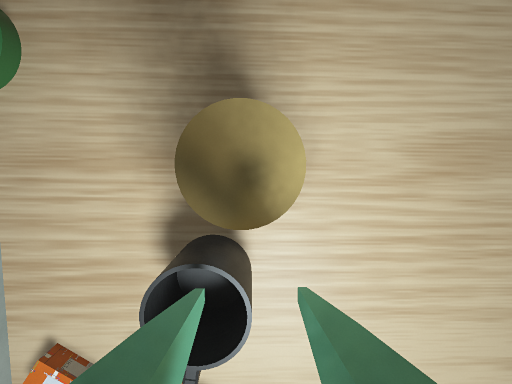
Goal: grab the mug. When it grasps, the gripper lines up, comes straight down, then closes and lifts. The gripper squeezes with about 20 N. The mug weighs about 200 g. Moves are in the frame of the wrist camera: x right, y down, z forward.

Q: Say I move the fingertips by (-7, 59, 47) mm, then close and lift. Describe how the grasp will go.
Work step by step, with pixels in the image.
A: Open fingertips: (208, 338) and (279, 337)
Their height above the table: 51 mm
Way in: a finger hits the mug at (202, 368).
Answer: A finger hits the mug on the way in.

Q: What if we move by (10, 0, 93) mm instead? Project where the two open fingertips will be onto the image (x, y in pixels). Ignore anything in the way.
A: (233, 254) and (290, 254)

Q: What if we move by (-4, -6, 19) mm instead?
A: (205, 275) and (287, 274)

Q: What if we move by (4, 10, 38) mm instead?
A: (220, 285) and (293, 284)

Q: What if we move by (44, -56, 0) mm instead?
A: (271, 209) and (363, 208)

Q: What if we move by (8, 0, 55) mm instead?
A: (227, 266) and (294, 265)

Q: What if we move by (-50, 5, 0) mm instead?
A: (127, 302) and (221, 301)

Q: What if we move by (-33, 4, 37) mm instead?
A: (174, 279) and (249, 278)

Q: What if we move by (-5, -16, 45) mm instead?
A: (210, 251) and (282, 250)
